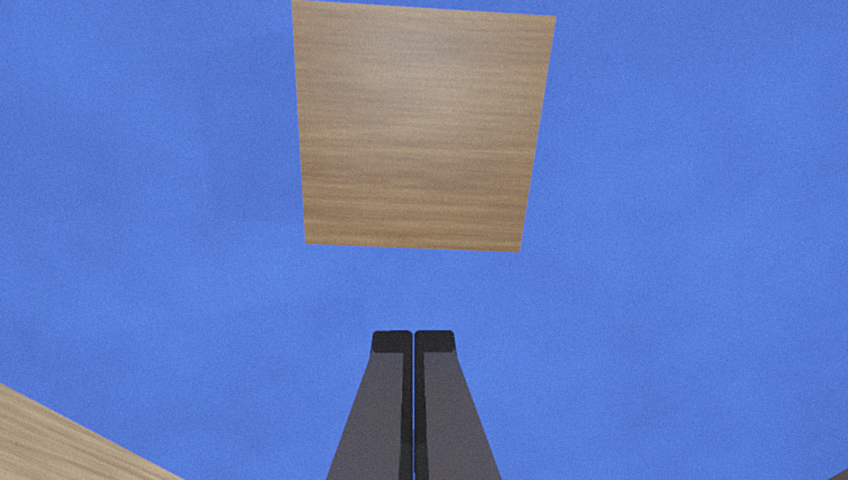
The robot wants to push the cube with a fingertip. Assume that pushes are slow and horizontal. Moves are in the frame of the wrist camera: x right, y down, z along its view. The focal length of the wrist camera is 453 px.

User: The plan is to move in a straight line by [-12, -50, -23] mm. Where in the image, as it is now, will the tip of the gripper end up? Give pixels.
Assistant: [353, 149]

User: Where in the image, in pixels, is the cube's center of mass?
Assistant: [417, 121]

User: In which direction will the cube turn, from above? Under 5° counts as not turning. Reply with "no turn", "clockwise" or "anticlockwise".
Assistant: clockwise

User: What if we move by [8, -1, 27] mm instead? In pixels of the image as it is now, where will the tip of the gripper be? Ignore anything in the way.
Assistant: [439, 331]

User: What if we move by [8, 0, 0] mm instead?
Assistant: [445, 356]

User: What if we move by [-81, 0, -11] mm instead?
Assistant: [76, 368]

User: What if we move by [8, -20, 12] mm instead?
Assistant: [441, 279]

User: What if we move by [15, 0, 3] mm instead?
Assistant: [468, 353]

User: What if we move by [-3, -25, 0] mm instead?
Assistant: [400, 262]
